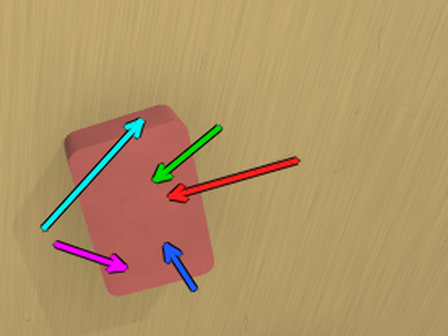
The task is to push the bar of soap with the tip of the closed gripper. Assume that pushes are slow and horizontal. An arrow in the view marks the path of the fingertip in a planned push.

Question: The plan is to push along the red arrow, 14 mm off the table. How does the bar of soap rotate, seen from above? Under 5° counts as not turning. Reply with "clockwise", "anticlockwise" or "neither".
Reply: neither
